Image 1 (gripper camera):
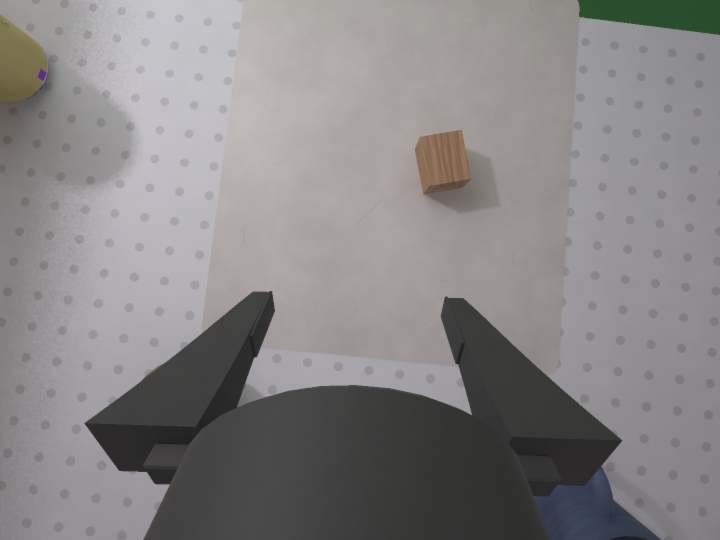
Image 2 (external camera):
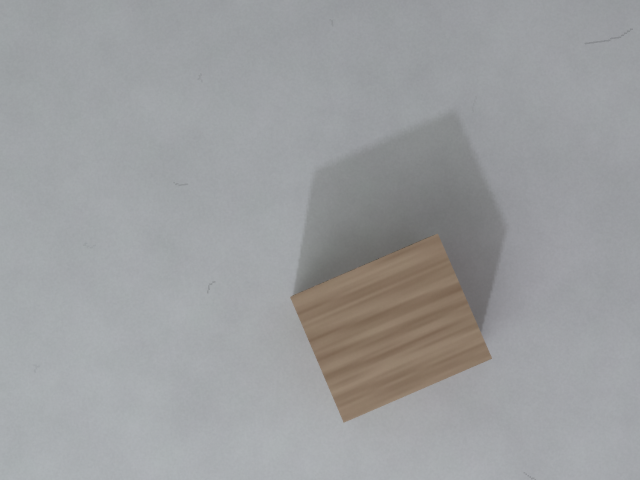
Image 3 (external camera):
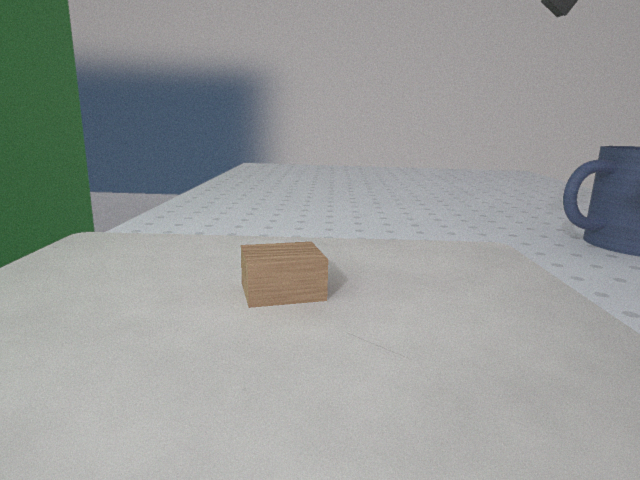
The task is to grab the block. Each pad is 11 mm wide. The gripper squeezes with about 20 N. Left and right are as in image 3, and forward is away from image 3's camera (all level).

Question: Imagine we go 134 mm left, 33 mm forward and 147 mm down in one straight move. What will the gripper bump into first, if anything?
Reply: The block
